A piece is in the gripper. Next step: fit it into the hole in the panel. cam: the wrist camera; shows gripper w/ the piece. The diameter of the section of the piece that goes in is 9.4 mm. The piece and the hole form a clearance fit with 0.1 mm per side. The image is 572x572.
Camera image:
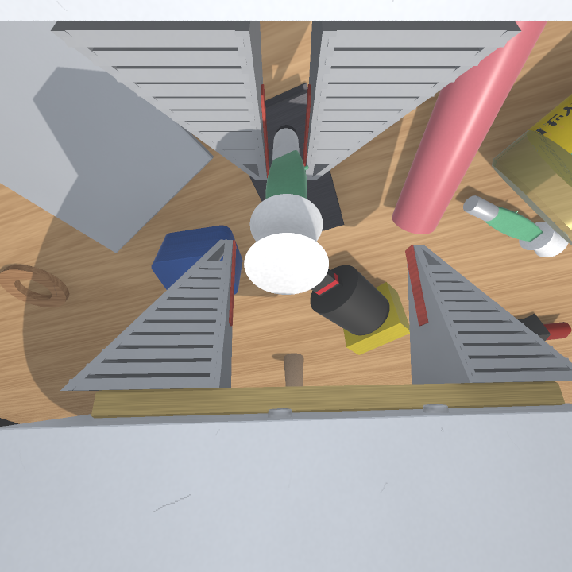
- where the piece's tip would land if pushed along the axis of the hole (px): [285, 123]
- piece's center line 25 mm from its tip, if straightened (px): [286, 171]
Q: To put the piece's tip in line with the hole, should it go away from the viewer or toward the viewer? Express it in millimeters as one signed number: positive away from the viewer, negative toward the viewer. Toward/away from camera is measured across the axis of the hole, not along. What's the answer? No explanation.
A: 5.2
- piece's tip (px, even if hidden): [286, 141]
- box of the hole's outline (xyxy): [275, 124, 297, 148]
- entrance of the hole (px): [286, 136]
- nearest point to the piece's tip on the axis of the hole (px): [286, 155]
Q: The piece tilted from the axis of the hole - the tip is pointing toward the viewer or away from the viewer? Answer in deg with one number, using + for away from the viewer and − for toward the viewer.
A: 0
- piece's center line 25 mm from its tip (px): [286, 171]
